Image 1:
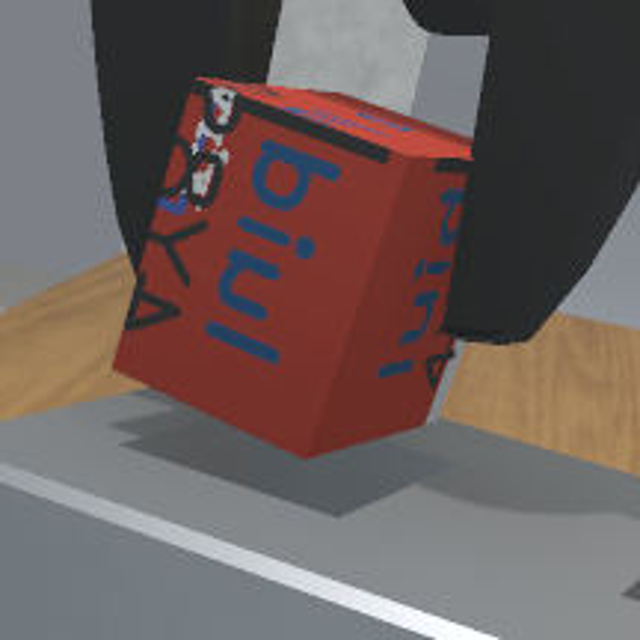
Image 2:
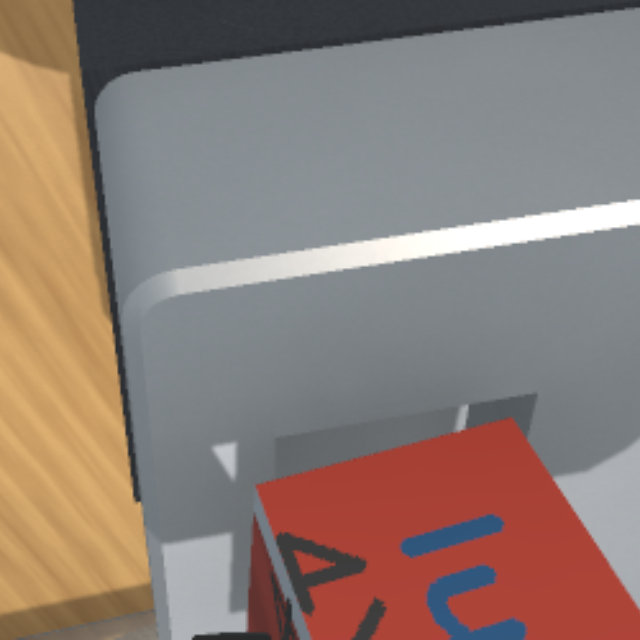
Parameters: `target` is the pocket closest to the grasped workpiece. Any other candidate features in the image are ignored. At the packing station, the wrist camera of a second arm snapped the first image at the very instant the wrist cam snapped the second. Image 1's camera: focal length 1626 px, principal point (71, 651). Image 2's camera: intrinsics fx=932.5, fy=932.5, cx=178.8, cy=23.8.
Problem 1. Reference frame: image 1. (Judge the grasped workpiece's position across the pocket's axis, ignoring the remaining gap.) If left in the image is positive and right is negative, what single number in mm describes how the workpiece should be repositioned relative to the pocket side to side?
-3.9 mm

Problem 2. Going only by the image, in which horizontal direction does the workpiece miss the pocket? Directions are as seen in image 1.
Leftward

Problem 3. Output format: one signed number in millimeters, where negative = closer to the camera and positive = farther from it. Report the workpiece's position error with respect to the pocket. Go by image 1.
6.1

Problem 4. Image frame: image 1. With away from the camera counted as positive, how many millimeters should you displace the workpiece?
-6.1 mm

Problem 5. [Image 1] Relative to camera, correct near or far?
Near

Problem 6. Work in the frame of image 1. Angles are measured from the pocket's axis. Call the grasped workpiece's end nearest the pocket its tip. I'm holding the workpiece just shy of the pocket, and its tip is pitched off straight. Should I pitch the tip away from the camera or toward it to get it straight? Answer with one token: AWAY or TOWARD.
TOWARD

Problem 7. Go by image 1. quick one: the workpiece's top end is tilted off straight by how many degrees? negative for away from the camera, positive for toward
+2°

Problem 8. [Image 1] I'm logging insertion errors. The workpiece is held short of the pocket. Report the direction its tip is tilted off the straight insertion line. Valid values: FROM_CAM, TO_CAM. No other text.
FROM_CAM

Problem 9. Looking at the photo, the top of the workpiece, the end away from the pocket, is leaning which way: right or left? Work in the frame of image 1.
right

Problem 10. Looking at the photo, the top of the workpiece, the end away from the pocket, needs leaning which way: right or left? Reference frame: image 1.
left

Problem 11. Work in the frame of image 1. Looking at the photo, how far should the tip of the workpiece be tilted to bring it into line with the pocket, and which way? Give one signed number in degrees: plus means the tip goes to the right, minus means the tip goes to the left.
6°
